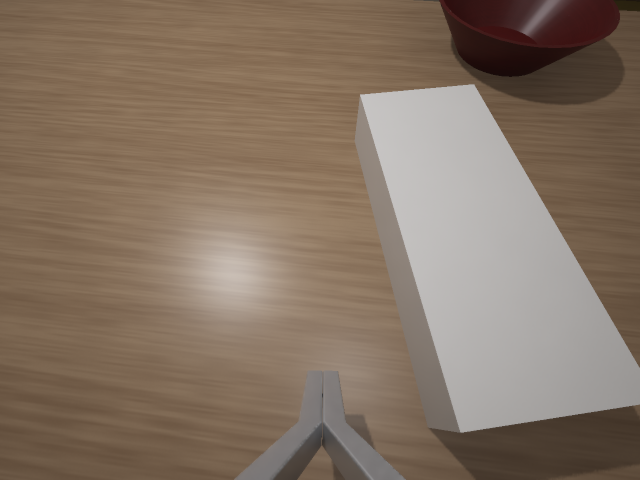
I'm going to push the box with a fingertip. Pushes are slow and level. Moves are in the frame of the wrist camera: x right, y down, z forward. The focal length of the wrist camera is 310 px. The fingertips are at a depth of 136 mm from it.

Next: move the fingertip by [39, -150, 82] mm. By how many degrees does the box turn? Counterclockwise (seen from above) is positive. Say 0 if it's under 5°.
-10
